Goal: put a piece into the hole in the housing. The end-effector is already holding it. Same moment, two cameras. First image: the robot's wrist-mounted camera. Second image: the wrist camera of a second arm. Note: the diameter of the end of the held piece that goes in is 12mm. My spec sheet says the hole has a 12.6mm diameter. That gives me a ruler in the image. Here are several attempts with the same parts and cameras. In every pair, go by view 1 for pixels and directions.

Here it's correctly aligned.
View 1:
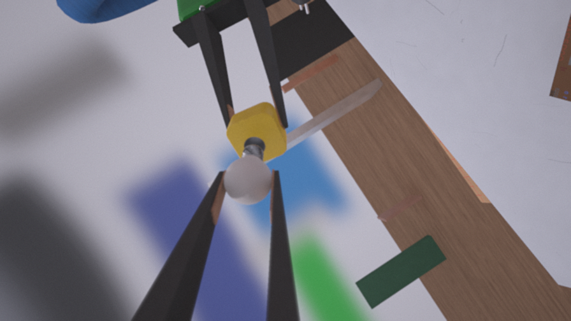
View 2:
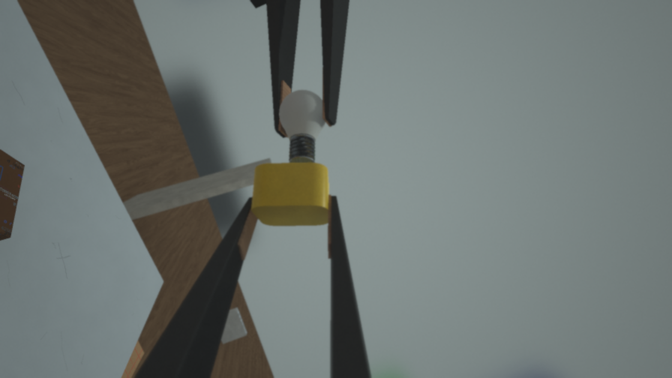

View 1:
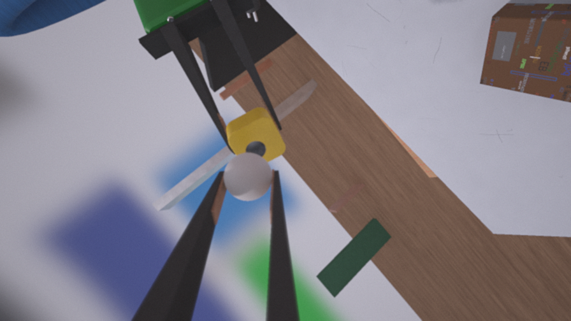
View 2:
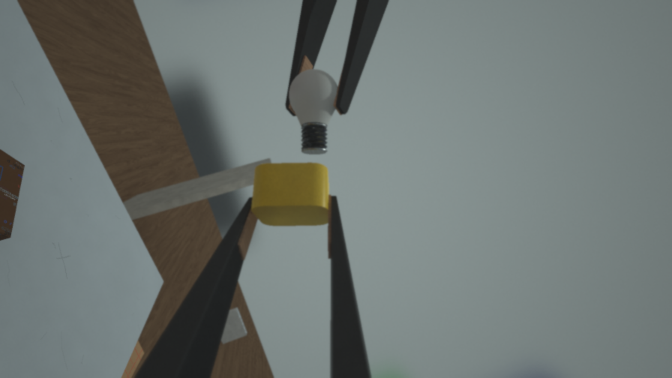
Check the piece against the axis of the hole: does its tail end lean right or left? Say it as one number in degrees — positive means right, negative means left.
-4.0
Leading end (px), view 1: [248, 161]
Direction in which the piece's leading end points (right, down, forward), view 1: [-0.13, -0.27, 0.95]
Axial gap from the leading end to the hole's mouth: 0.0123 m

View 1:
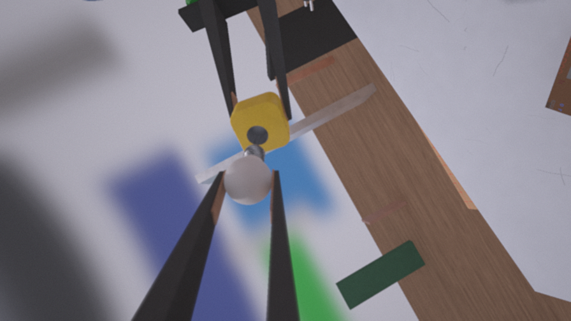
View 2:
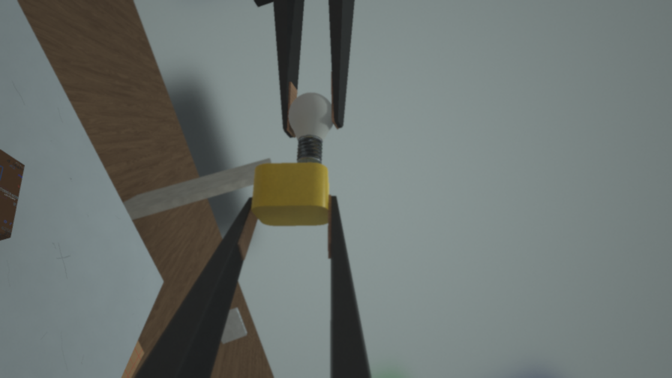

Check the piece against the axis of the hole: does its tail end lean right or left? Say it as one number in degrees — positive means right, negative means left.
-1.9
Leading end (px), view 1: [255, 153]
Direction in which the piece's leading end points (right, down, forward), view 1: [0.02, -0.53, 0.85]
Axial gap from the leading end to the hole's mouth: 0.0103 m

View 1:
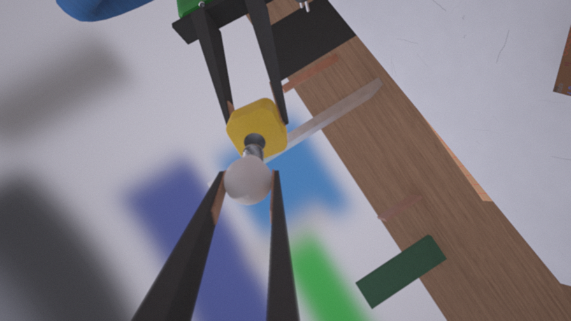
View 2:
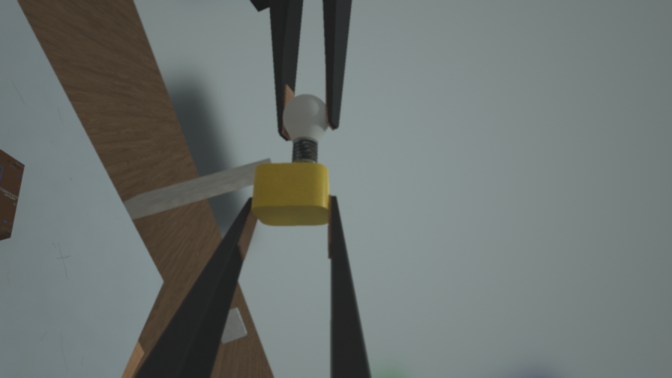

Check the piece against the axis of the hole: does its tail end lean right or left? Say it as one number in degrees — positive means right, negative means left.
-0.2
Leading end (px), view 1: [253, 152]
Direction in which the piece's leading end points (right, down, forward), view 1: [0.00, -0.54, 0.84]
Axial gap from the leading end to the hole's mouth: 0.0075 m

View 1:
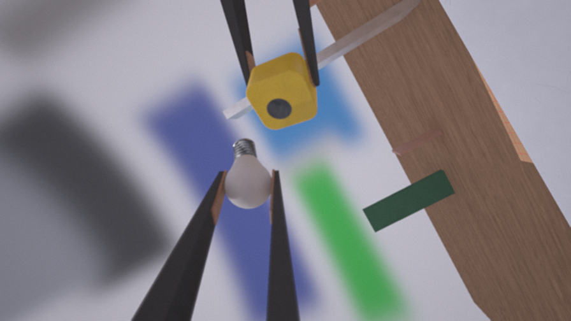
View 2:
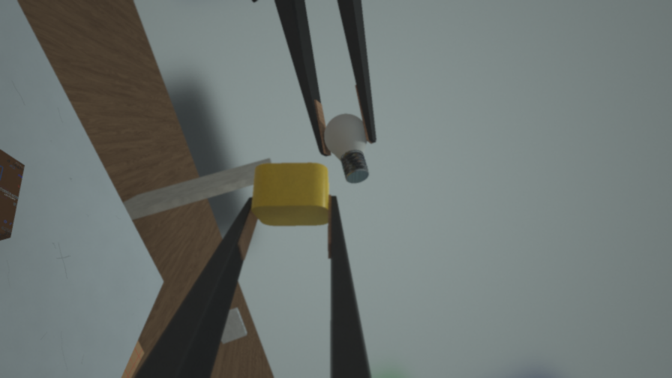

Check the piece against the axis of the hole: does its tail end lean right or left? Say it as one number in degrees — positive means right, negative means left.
+14.0
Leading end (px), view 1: [244, 145]
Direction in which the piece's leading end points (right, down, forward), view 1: [-0.18, -0.77, 0.61]
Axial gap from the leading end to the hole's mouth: 0.0056 m

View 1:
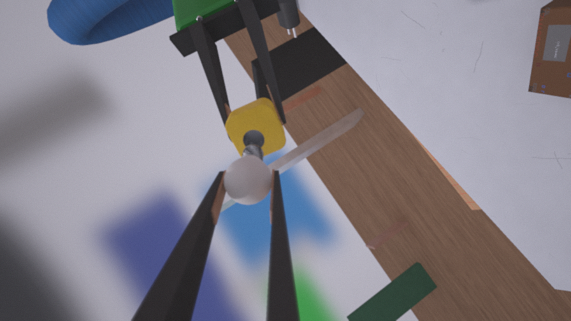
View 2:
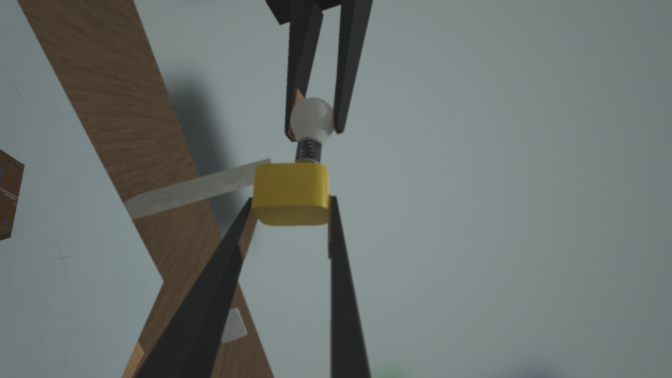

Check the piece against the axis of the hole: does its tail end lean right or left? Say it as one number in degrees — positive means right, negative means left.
-2.1
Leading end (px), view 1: [253, 153]
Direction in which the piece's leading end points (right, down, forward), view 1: [-0.01, -0.53, 0.85]
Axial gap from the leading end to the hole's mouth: 0.0087 m
